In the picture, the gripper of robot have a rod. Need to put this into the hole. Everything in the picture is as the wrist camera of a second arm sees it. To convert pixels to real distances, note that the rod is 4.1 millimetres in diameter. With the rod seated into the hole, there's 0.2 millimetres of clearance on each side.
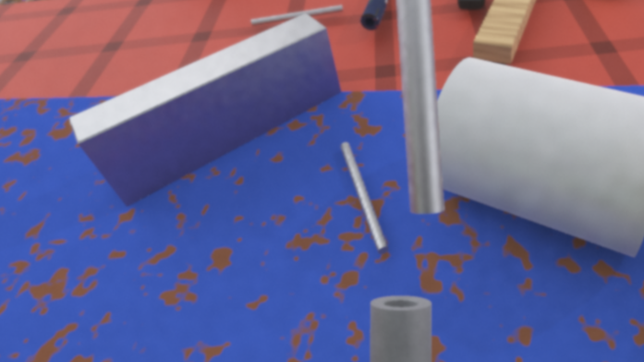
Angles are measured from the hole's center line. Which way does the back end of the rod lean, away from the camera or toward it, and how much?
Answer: Toward the camera, 9 degrees.
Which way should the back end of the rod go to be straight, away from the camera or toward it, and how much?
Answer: Away from the camera, 9 degrees.
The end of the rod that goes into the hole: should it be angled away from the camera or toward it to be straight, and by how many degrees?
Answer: Toward the camera, 9°
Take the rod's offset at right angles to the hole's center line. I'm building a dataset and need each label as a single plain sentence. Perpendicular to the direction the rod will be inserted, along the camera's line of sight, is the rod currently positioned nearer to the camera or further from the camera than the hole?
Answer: It is positioned nearer to the camera.
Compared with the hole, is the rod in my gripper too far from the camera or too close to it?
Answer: It's too close to the camera.
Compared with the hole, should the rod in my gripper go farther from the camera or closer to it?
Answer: It should go farther from the camera.
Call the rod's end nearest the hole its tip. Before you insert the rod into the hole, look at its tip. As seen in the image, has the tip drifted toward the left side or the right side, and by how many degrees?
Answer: The right side, 4 degrees
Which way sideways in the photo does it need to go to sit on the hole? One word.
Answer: left
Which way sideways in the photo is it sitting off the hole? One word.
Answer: right
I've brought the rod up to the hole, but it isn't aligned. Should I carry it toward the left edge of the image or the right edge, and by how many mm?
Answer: The left edge, 3.3 mm
